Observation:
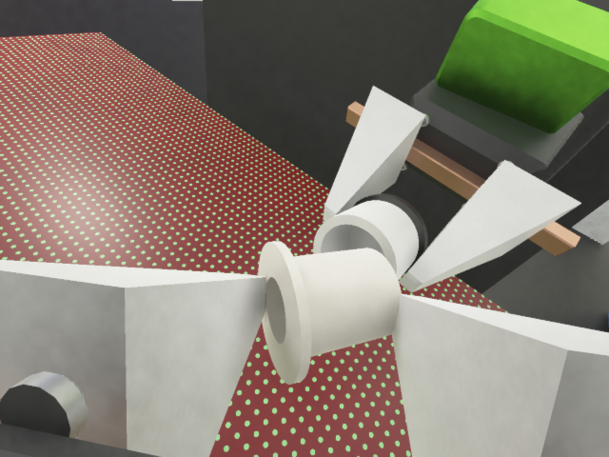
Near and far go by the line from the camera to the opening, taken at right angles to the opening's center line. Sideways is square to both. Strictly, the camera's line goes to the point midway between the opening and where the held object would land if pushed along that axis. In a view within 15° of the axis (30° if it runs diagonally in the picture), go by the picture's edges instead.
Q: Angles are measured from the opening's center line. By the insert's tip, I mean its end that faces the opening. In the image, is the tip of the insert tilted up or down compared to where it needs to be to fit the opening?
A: down
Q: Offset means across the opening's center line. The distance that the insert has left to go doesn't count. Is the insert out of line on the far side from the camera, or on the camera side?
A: On the camera side, 6 mm.
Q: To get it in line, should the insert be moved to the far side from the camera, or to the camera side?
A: To the far side from the camera, 6 mm.
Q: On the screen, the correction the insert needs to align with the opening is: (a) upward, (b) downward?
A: (a) upward
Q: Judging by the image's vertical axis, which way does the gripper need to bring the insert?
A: Up
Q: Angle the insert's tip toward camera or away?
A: away
